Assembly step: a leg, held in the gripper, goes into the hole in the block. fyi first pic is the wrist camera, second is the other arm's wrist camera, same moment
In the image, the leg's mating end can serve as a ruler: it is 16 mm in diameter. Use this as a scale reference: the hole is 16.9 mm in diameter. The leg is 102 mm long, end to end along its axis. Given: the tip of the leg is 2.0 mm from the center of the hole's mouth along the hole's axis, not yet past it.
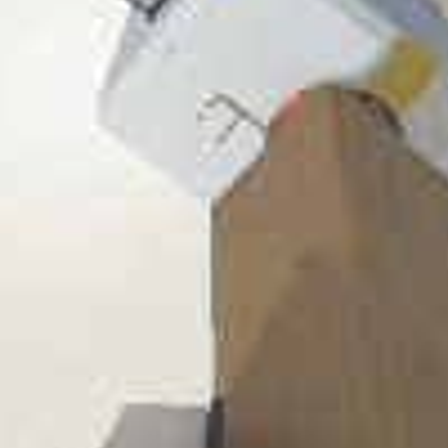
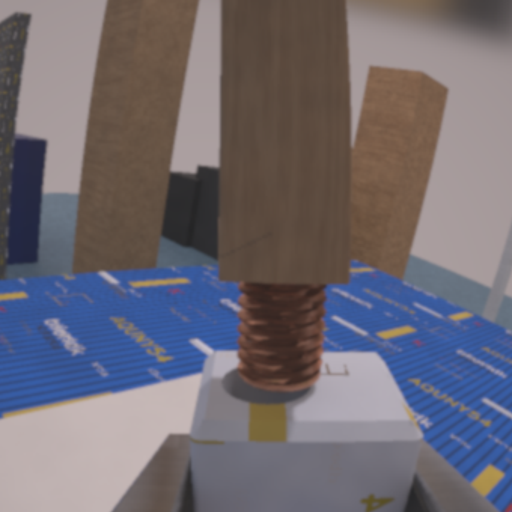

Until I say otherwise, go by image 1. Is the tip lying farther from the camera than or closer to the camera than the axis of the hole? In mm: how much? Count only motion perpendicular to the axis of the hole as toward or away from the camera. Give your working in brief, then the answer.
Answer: Image 1: tip at [327, 143], hole at [339, 151]
Image 2: tip at [279, 373], hole at [266, 382]
Let g be the gap along the axis, d the offset away from image 1's camera, and s the offset to the right in image 1
s ≈ -1.4 mm
In image 1 it looks -1.2 mm out along the axis: 0.33 g + 0.94 d + 0.01 s = -1.2
In image 2 it looks 1.7 mm out along the axis: 0.89 g + 0.29 d - 0.36 s = 1.7
Solving: g = 2.0 mm, d = -2.0 mm
Answer: 2.0 mm closer

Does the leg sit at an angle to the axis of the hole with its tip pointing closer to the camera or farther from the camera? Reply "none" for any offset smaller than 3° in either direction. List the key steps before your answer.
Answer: Tip at [327, 143]
50 mm back along its center line: [353, 323]
If it were straight, that would be at [353, 323]
The difference has a component of 0.0 px farther from the camera
At about 9.9 px/mm, that's 0.0 / 9.9 = 0.0 mm
Its back end leans asin(0.0 / 50) = 0° that way
Answer: none

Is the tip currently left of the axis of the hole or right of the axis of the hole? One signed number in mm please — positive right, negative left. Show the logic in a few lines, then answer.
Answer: Tip at [327, 143], hole at [339, 151]
Gap along the axis ≈ 2.0 mm
Pushed straight in, it lands at [326, 138]
Its miss has a component of 11.0 px left
Scale that way ≈ 8.06 px/mm
Offset = 11.0 / 8.06 = 1.4 mm
Answer: -1.4

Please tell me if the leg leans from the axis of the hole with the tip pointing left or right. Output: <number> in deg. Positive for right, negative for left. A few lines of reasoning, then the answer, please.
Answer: Tip at [327, 143]
50 mm back along its center line: [353, 323]
If it were straight, that would be at [353, 323]
The difference has a component of 0.0 px right
At about 11.06 px/mm, that's 0.0 / 11.06 = 0.0 mm
Its back end leans asin(0.0 / 50) = 0° that way
Answer: 0

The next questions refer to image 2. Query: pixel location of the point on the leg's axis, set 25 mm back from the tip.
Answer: [283, 239]

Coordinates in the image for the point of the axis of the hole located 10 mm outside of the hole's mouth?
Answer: [267, 332]

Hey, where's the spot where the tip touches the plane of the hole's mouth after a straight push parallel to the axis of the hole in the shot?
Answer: [279, 382]
